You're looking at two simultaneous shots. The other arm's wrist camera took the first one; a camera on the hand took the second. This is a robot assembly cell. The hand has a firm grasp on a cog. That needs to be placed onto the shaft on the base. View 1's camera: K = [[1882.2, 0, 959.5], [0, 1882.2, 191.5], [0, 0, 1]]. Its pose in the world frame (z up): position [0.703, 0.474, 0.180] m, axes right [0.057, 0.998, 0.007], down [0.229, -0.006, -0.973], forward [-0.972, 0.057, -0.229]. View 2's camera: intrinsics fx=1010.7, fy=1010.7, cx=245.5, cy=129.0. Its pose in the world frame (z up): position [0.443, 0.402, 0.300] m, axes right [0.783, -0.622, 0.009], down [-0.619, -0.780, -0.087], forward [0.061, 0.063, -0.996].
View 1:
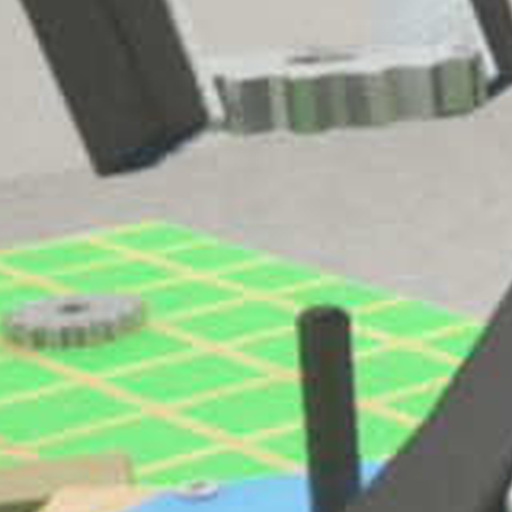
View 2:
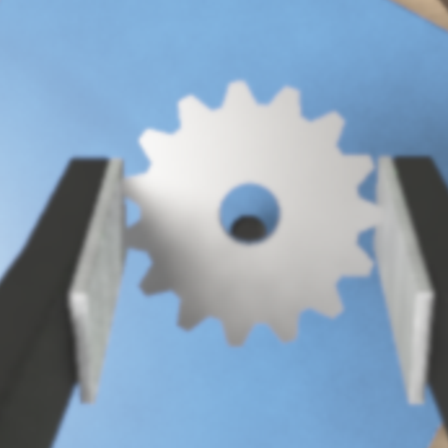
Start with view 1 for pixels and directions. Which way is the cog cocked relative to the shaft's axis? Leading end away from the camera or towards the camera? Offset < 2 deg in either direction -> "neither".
towards
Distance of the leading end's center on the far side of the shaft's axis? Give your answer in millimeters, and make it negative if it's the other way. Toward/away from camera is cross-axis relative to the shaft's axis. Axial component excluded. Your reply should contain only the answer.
-3
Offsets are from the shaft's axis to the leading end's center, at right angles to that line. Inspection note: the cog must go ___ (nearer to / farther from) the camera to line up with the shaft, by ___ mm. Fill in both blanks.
Farther from, 3 mm
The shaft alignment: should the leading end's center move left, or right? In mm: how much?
left, 2 mm
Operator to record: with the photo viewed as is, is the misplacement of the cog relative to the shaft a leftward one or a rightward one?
Rightward
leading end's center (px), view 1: (326, 111)
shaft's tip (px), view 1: (322, 308)
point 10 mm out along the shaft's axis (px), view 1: (317, 239)
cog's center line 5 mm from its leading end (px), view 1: (322, 75)
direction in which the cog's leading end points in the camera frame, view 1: [0.03, 0.98, 0.19]
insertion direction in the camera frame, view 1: [-0.01, 0.97, 0.23]
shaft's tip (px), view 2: (248, 233)
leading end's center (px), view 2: (249, 211)
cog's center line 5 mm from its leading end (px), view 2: (249, 213)
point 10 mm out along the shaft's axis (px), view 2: (248, 234)
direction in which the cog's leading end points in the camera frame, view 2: [0.01, 0.03, 1.00]
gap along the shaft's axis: 29 mm
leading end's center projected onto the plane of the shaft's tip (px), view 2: (248, 212)
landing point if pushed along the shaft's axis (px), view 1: (340, 313)
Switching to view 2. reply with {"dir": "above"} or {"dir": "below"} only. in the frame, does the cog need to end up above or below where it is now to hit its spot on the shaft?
{"dir": "below"}
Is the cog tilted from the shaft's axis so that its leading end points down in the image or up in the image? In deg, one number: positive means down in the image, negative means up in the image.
-3
